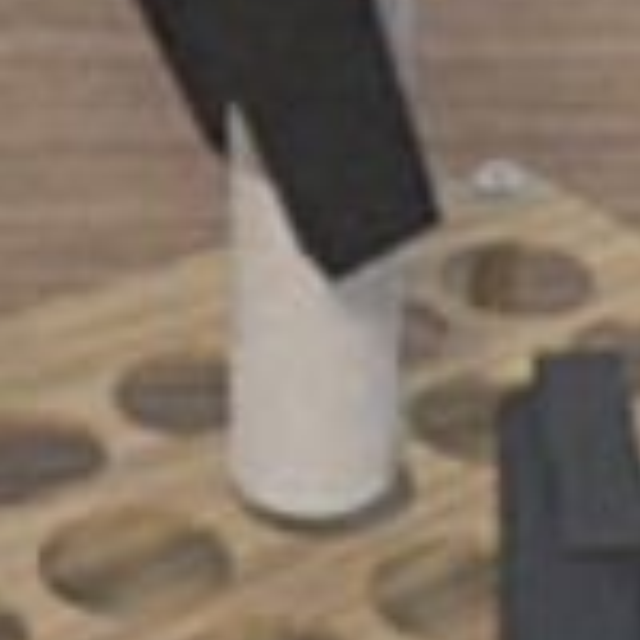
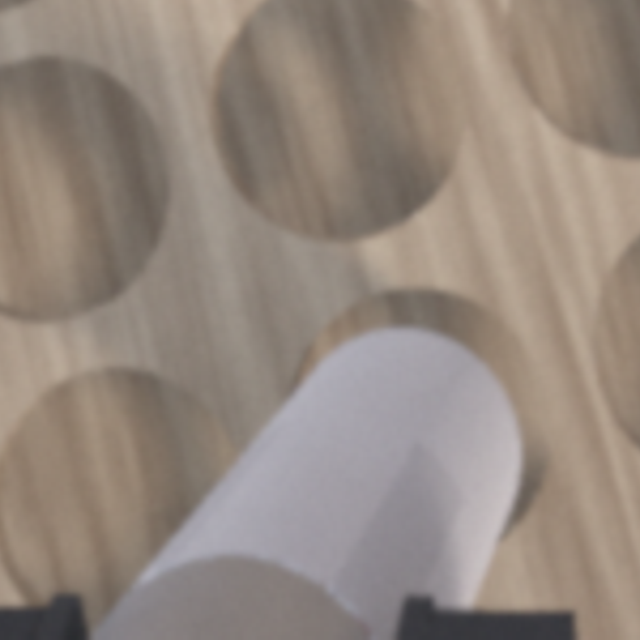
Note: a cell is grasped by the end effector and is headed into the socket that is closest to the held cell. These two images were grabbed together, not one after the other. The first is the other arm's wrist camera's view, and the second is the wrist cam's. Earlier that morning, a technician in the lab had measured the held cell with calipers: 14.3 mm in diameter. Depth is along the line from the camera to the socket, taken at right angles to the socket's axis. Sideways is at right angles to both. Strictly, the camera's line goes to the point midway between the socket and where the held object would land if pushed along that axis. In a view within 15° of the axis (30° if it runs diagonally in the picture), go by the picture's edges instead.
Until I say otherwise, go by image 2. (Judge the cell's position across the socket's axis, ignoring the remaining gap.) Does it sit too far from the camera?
Yes.
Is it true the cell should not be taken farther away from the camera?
Yes
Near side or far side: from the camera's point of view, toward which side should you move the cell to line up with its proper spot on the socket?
Near side
